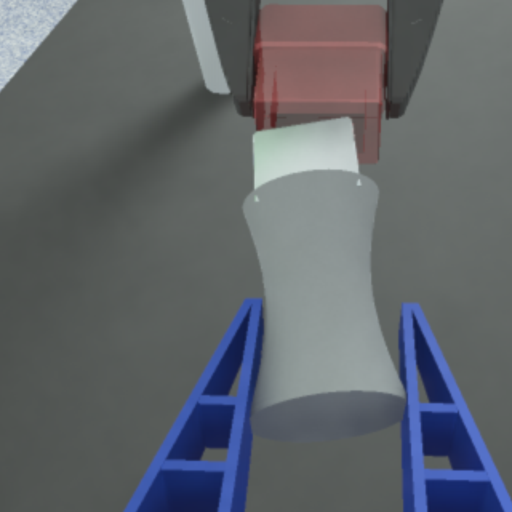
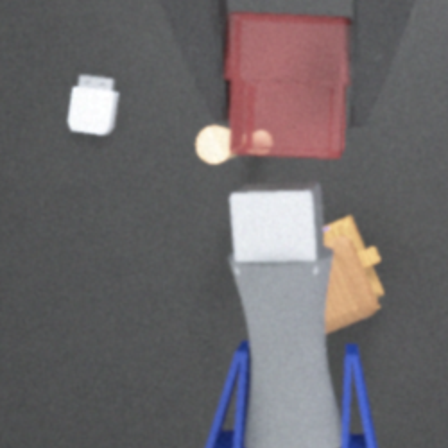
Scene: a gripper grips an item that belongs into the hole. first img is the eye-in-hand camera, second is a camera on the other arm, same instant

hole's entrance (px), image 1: (318, 133)
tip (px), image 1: (305, 143)
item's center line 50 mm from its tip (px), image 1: (322, 340)
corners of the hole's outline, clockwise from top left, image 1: (269, 113), (365, 113), (364, 153), (273, 152)
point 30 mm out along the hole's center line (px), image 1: (312, 233)
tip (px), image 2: (276, 187)
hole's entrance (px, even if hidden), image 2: (289, 152)
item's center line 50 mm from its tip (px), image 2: (290, 380)
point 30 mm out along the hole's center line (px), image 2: (284, 267)
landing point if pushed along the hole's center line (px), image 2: (277, 154)
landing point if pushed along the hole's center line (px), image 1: (307, 117)

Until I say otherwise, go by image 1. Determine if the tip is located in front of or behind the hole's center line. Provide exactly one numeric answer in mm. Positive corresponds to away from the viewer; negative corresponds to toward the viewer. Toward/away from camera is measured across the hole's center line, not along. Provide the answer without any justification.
-4.1

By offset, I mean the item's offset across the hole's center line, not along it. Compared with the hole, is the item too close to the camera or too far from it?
Too close

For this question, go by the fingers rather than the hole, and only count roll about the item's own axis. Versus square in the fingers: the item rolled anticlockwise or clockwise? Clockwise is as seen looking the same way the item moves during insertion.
anticlockwise

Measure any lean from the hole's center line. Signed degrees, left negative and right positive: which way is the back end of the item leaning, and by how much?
+6.1°

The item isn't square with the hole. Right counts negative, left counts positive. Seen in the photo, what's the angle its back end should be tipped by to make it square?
6.1°

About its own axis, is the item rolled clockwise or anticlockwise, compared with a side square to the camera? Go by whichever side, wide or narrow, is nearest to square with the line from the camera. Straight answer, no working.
anticlockwise

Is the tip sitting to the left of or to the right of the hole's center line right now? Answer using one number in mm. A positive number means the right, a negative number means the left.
-2.5

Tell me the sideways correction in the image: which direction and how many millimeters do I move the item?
Right, 2.5 mm

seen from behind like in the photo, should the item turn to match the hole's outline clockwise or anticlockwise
clockwise

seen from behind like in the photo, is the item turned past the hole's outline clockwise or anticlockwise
anticlockwise

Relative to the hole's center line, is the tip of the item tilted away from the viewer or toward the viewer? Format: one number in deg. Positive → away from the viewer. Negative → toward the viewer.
-1.1

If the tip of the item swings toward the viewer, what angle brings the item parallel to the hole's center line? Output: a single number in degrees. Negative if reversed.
-1.1
